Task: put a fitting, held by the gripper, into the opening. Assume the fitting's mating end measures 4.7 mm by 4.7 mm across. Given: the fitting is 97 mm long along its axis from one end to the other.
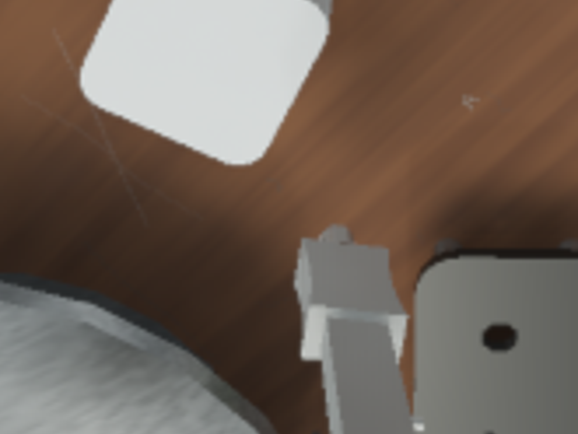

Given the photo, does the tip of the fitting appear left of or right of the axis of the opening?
Left
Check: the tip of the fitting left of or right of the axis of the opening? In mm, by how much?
25.2 mm left
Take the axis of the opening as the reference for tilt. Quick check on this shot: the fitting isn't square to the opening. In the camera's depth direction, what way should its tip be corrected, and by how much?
Toward the camera, 11°
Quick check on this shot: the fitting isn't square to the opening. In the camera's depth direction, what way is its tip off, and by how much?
Away from the camera, 11°
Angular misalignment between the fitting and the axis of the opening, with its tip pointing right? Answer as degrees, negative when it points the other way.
-7
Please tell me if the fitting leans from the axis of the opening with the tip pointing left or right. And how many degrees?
7 degrees left
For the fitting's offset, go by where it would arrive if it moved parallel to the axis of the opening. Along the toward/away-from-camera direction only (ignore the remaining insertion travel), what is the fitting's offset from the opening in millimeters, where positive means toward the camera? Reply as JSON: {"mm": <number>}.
{"mm": 21.1}
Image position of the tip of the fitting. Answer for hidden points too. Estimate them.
(336, 239)
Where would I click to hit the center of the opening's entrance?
(499, 337)
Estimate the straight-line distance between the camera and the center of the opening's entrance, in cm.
21.1 cm
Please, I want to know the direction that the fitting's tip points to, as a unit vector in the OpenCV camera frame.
[-0.14, -0.20, 0.97]
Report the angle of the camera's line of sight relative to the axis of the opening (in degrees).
37
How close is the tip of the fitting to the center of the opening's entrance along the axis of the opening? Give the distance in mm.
3.6 mm
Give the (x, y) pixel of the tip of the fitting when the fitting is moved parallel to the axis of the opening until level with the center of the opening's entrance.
(337, 226)
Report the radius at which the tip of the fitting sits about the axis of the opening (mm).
32.9
